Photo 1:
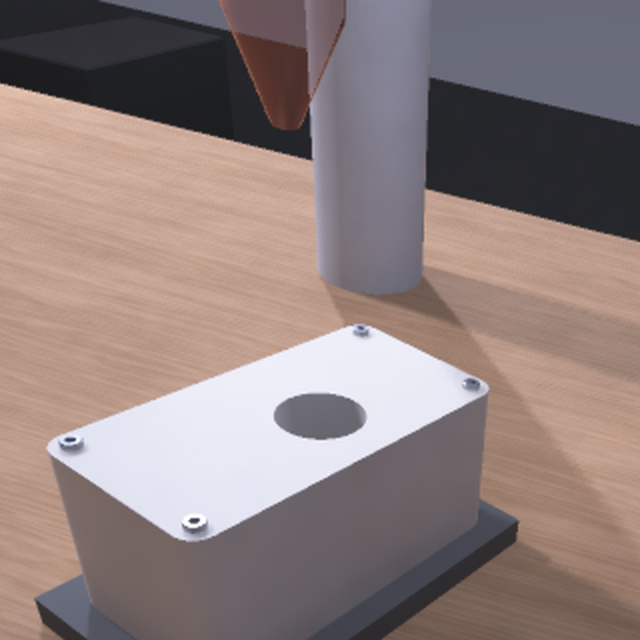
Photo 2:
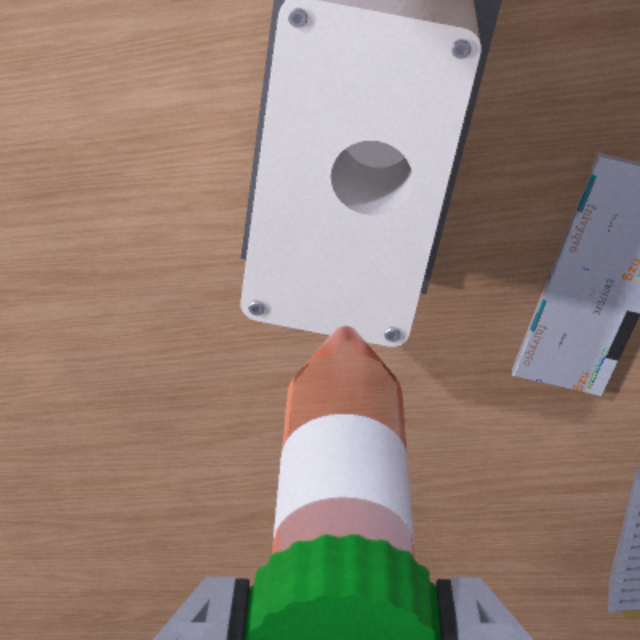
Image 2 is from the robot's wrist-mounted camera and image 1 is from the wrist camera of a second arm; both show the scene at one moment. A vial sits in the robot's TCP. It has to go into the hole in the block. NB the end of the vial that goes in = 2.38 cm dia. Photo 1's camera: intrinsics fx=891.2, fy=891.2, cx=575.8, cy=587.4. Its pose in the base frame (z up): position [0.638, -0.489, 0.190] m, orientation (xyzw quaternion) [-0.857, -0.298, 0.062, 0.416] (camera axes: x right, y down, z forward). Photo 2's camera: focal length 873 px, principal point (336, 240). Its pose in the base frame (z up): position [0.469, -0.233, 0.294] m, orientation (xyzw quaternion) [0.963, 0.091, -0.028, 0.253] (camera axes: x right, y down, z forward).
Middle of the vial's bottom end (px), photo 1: (285, 124)
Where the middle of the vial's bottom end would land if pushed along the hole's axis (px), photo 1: (304, 422)
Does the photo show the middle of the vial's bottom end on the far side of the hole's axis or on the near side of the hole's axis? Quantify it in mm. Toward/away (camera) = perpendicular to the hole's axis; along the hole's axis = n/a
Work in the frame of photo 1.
Near side, 4 mm
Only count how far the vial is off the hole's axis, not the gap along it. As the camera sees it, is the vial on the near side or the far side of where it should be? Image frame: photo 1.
the near side
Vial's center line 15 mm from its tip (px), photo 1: (284, 46)
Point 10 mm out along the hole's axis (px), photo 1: (319, 382)
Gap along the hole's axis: 73 mm
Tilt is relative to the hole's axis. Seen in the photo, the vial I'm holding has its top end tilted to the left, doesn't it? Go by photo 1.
No
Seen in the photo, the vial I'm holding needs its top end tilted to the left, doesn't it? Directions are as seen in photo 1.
Yes
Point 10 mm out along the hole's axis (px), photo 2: (369, 193)
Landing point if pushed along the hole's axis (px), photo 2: (367, 195)
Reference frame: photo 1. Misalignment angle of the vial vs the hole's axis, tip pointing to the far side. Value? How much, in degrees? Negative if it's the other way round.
4
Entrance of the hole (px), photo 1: (320, 415)
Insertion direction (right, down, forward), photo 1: [-0.14, 0.75, 0.65]
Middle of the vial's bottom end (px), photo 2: (345, 336)
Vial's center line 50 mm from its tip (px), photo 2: (344, 506)
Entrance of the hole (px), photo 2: (371, 178)
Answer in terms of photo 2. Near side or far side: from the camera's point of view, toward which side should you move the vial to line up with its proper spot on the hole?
Near side
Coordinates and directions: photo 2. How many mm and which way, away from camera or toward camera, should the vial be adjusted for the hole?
6 mm toward the camera.
